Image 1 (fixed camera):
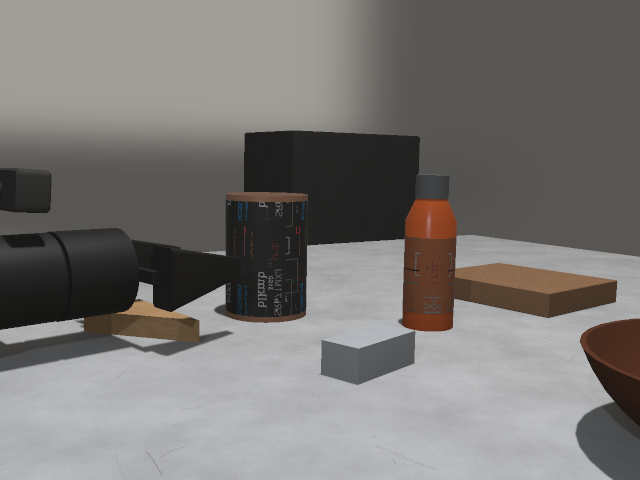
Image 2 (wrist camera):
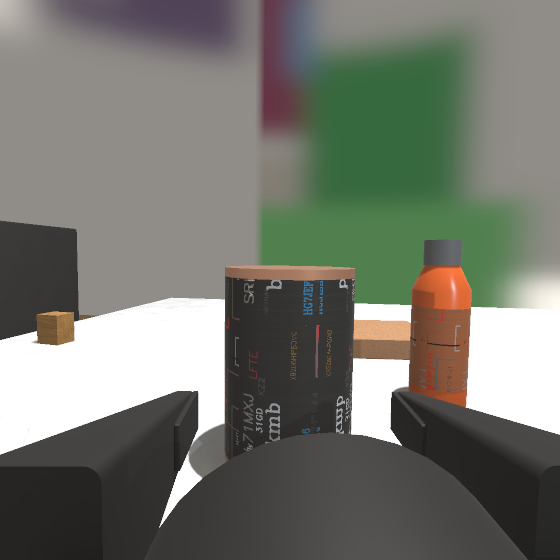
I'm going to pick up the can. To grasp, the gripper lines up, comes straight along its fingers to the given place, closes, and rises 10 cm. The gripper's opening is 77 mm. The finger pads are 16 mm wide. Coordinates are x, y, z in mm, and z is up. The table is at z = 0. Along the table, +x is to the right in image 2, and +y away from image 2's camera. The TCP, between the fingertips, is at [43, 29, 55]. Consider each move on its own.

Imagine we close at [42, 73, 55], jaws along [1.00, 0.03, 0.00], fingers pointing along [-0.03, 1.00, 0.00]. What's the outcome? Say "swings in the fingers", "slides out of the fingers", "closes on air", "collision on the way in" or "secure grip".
slides out of the fingers

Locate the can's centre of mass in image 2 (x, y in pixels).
[288, 361]

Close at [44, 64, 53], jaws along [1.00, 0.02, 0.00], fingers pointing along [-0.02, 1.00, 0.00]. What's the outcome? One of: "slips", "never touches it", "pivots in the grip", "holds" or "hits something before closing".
slips

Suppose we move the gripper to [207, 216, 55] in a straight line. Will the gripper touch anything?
Yes.
